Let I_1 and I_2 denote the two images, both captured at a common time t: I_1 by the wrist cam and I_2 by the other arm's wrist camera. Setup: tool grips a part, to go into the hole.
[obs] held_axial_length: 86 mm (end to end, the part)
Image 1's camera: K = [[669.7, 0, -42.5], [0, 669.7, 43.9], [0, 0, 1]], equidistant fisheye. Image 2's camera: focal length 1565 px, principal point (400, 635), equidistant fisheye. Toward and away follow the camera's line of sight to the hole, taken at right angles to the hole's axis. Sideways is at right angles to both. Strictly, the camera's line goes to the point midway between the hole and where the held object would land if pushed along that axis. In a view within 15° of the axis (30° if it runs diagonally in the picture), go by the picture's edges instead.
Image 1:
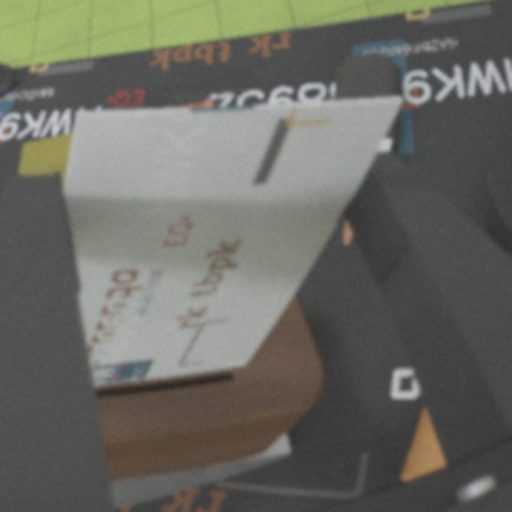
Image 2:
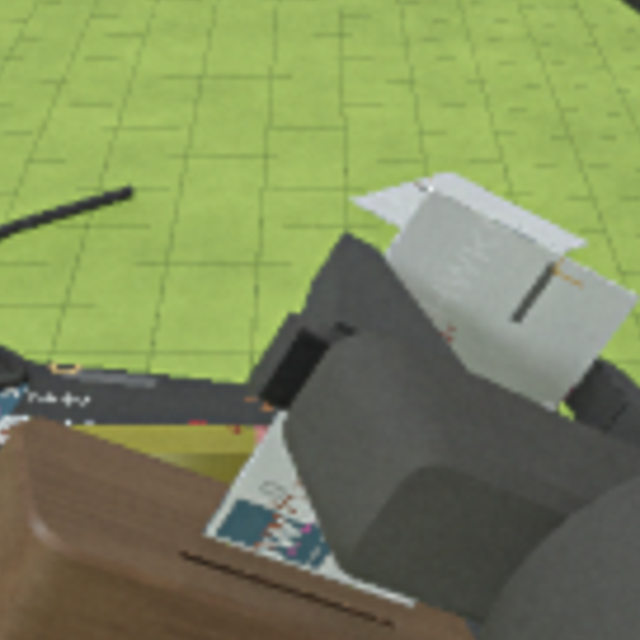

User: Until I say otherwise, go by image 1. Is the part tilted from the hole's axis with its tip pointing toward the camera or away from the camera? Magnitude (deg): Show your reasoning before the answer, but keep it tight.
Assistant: Tip at (140, 378)
50 mm back along its center line: (198, 256)
If it were straight, that would be at (198, 256)
The difference has a component of 0.0 px toward the camera
At about 4.3 px/mm, that's 0.0 / 4.3 = 0.0 mm
Its back end leans asin(0.0 / 50) = 0° that way
So: 0°
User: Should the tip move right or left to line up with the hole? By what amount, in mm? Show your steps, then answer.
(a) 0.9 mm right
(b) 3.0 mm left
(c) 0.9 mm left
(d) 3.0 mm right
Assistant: Tip at (140, 378), hole at (130, 389)
Gap along the axis ≈ 6.2 mm
Pushed straight in, it lands at (135, 389)
Its miss has a component of 3.6 px right
Scale that way ≈ 4.0 px/mm
Offset = 3.6 / 4.0 = 0.9 mm
So: c
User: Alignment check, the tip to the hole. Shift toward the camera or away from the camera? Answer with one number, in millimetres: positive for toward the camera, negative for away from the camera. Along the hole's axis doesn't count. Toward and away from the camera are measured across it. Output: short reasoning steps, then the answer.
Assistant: Image 1: tip at (140, 378), hole at (130, 389)
Image 2: tip at (311, 571), hole at (292, 591)
Let g be the gap along the axis, d the offset away from image 1's camera, and s the offset to the right in image 1
s ≈ 0.9 mm
In image 1 it looks 3.4 mm out along the axis: 0.46 g + 0.89 d - 0.01 s = 3.4
In image 2 it looks 5.8 mm out along the axis: 0.9 g + 0.44 d - 0.01 s = 5.8
Solving: g = 6.1 mm, d = 0.7 mm
So: 0.7
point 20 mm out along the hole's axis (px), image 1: (149, 352)
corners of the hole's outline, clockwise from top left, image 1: (16, 394), (234, 371), (236, 379), (17, 403)
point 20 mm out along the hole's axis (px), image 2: (341, 520)
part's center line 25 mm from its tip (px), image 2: (373, 481)
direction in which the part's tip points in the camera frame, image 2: [-0.54, 0.73, 0.43]
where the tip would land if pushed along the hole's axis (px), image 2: (297, 592)
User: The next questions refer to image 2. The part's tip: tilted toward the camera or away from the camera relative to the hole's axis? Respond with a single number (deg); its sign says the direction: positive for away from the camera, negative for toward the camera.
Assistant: 0
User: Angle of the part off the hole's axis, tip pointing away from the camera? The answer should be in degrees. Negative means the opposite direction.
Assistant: 0
